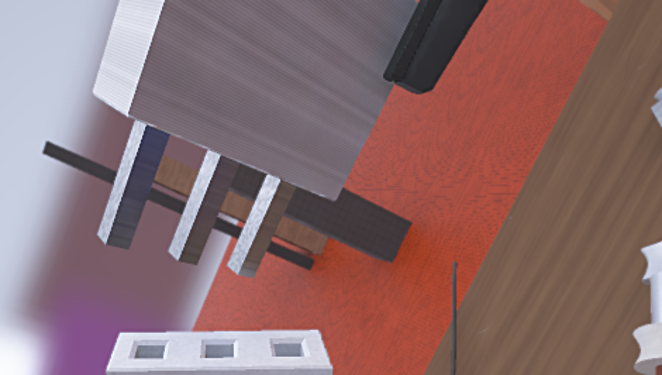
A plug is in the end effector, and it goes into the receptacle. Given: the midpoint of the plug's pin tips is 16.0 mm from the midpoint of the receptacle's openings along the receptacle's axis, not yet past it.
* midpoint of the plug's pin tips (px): (182, 258)
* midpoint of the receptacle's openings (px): (219, 348)
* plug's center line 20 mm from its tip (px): (233, 132)
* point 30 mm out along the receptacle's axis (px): (215, 166)
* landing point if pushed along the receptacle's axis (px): (187, 346)
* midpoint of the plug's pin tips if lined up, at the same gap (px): (217, 259)
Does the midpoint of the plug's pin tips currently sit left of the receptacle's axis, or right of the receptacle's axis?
left
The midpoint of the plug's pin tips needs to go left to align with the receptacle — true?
no
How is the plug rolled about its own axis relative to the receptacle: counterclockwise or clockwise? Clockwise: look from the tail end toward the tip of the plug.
counterclockwise
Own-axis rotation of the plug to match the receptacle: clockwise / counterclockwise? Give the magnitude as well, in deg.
31° clockwise
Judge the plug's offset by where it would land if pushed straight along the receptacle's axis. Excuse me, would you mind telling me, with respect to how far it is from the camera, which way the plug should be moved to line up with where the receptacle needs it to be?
Nearer the camera
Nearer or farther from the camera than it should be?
farther
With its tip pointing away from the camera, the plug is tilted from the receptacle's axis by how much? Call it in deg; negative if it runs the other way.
-4
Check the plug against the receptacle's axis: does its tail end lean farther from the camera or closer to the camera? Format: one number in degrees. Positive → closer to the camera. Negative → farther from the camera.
-4
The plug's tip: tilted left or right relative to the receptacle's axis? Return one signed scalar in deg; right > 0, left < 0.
-24
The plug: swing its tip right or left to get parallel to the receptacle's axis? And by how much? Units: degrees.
24° right
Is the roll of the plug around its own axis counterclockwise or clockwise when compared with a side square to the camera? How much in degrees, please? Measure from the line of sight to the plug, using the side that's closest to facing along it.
34° counterclockwise
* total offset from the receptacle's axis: 0.0055 m
